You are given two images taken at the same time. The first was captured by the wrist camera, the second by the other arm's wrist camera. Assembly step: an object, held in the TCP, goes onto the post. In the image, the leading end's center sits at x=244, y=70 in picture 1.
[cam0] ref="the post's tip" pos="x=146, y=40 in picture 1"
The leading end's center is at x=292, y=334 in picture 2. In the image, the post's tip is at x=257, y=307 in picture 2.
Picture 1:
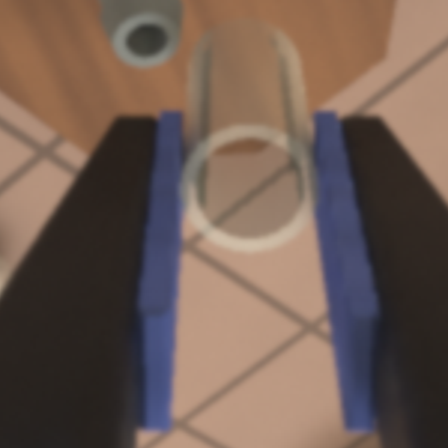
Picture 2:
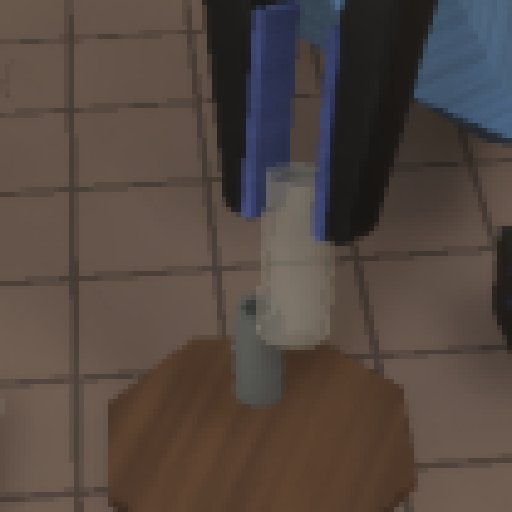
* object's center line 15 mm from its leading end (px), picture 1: x=247, y=129
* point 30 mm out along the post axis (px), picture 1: x=184, y=261
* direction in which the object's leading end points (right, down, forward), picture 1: [0.00, -0.23, 0.97]
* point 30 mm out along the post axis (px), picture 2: x=254, y=164
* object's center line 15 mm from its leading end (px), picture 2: x=298, y=248
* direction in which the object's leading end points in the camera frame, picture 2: [-0.06, 0.91, 0.41]
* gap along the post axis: 2.0 mm
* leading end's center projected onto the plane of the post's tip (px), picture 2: x=292, y=343
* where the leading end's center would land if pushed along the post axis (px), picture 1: x=241, y=58

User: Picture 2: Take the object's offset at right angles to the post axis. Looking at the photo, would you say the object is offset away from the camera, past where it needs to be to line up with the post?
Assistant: No

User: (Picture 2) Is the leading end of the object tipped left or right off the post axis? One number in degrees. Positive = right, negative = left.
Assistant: -4

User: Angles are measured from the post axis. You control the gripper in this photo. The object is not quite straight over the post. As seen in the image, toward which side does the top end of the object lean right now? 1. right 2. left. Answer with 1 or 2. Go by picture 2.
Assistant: 1

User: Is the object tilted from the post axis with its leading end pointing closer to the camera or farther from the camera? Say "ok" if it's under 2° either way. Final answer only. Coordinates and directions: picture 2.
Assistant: closer

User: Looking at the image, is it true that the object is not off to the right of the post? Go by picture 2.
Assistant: No

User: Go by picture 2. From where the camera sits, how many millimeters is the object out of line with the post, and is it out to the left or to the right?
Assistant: 5.7 mm, to the right

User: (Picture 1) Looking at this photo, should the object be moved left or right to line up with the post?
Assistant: It should be moved left.

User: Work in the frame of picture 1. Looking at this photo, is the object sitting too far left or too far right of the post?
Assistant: It's sitting too far right.

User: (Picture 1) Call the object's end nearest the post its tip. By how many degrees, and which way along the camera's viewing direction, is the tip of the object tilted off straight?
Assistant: 19° away from the camera
